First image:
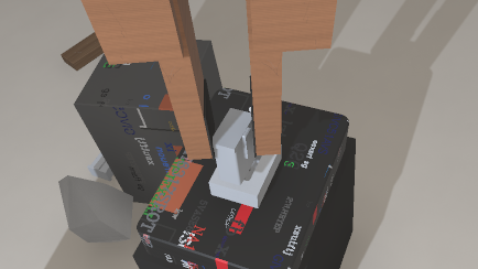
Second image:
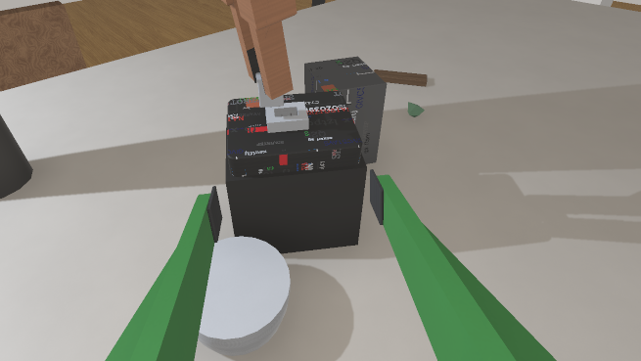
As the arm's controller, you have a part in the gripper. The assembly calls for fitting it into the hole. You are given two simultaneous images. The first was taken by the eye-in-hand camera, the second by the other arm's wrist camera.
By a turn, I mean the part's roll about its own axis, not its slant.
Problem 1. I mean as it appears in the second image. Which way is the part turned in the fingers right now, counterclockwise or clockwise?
clockwise

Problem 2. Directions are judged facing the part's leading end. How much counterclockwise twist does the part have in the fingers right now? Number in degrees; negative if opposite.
25

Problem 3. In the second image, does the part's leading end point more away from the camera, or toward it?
away

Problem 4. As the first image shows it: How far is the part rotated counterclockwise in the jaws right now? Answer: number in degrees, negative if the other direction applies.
-25

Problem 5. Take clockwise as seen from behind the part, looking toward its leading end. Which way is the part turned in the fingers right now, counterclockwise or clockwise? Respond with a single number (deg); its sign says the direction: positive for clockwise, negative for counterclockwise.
25
